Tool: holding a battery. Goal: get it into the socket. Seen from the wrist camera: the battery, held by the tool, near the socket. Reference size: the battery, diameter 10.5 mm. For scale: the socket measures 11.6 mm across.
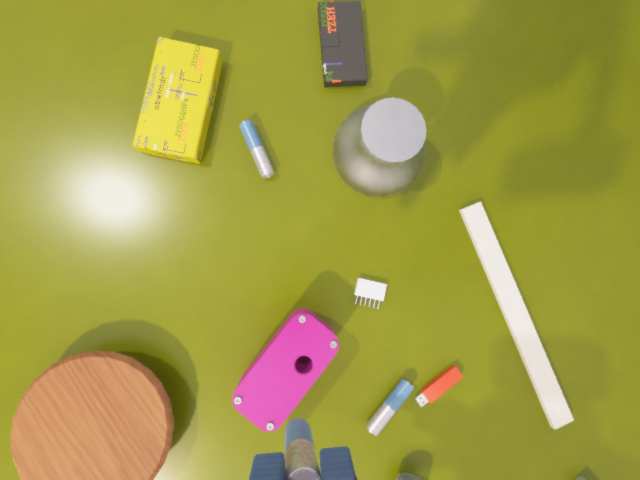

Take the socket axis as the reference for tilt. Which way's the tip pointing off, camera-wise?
Away from the camera.
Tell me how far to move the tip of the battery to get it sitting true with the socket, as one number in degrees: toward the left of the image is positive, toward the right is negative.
-2°
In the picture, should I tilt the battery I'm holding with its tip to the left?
No
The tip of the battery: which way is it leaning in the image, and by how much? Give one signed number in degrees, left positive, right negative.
2°
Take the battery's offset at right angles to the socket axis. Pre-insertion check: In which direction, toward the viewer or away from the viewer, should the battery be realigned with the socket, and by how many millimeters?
Toward the viewer, 1.0 mm
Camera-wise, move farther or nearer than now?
Nearer
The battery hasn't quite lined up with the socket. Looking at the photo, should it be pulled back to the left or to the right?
It should be pulled back to the right.
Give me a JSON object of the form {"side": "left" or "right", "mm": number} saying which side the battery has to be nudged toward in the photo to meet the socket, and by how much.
{"side": "right", "mm": 4.7}
